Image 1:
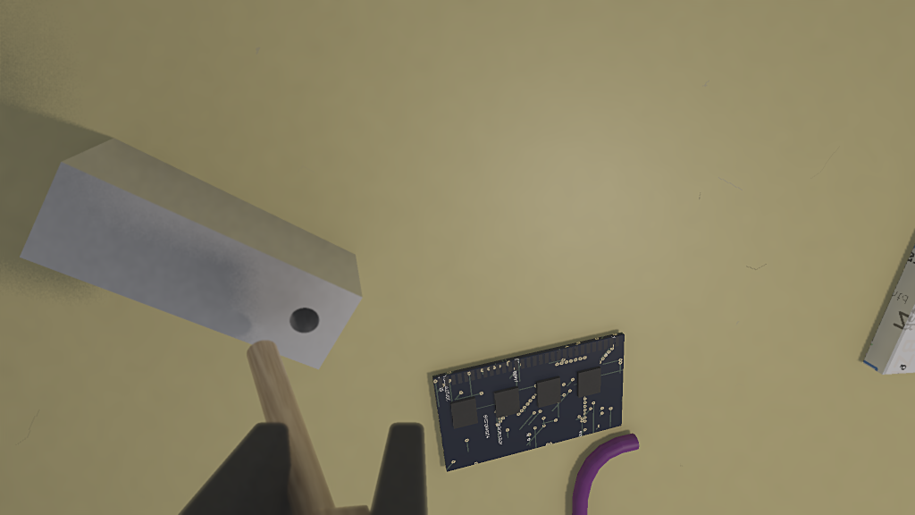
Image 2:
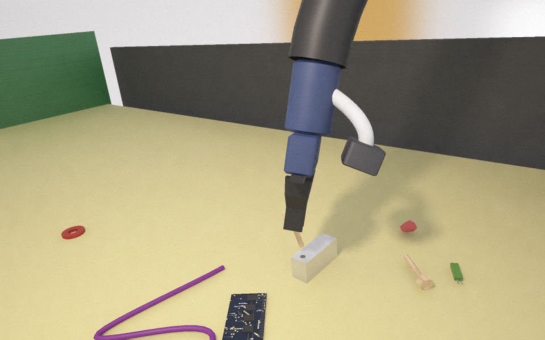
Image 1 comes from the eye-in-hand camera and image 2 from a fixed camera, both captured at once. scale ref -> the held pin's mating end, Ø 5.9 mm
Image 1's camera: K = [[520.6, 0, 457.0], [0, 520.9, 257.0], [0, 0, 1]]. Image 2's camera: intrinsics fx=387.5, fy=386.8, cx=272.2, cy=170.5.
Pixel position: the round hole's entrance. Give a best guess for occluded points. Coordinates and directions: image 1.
(304,320)

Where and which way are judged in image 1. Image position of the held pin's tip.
(262,351)

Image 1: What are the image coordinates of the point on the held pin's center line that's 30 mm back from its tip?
(301,472)

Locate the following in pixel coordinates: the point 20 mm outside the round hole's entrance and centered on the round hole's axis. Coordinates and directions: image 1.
(301,372)

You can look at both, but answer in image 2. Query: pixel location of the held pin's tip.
(301,245)

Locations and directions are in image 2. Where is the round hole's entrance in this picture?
(302,256)

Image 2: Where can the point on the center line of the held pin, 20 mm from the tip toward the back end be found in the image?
(296,233)

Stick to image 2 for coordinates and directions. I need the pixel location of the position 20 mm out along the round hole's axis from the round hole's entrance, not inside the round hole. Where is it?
(301,240)

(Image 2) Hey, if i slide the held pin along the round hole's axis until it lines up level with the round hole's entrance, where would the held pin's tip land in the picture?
(302,252)

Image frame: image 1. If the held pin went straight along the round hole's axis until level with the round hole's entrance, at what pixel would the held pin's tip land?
(266,330)

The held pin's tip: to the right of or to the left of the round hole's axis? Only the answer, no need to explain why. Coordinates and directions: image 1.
Left

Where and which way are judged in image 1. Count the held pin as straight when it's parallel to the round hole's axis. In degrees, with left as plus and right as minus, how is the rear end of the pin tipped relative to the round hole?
-17.5°

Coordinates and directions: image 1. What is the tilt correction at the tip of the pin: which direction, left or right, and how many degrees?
Right, 17.5°

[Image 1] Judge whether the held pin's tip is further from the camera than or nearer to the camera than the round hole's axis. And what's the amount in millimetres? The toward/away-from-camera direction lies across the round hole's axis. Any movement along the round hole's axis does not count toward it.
Further, 3 mm

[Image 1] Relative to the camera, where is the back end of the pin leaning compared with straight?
Away from the camera

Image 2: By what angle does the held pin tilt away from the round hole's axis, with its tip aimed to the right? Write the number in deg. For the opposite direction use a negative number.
+12.8

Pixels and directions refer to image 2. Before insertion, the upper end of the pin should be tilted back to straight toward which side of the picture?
Right
